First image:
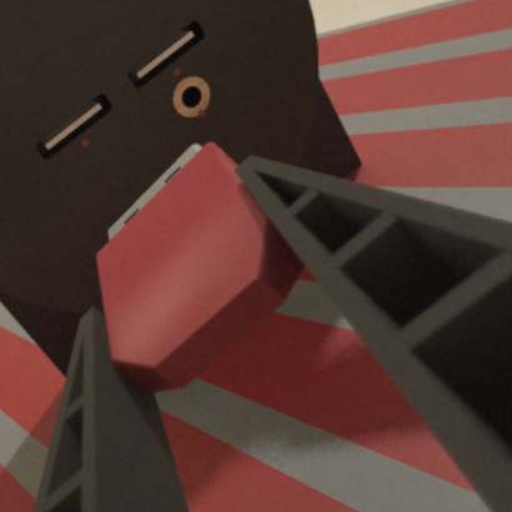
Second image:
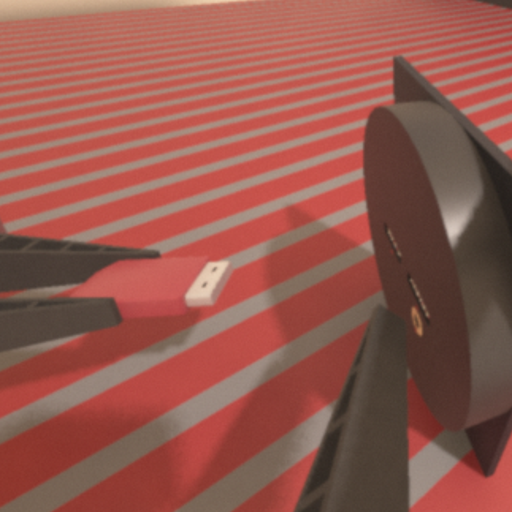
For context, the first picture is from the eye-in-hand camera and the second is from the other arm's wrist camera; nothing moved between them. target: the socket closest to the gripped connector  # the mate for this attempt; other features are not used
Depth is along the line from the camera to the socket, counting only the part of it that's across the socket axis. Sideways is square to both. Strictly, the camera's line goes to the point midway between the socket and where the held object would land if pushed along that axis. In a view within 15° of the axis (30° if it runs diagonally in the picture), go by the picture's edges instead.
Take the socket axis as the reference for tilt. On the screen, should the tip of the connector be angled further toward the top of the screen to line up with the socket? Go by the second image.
Yes

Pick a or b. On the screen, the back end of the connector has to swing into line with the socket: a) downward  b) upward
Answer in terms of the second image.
a

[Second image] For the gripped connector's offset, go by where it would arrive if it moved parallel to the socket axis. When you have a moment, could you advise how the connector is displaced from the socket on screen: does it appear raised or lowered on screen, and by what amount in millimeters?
Lowered, 0.9 mm

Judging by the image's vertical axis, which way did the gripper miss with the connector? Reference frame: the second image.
Down

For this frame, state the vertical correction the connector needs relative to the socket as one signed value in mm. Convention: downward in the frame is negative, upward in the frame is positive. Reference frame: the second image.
+0.9 mm

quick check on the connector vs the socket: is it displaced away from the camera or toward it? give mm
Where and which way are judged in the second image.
away from the camera, 4.6 mm

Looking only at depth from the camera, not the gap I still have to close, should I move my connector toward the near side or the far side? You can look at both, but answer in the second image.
Toward the near side.

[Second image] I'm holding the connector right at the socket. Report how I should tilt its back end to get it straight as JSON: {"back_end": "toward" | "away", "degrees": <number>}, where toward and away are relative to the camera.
{"back_end": "toward", "degrees": 9}
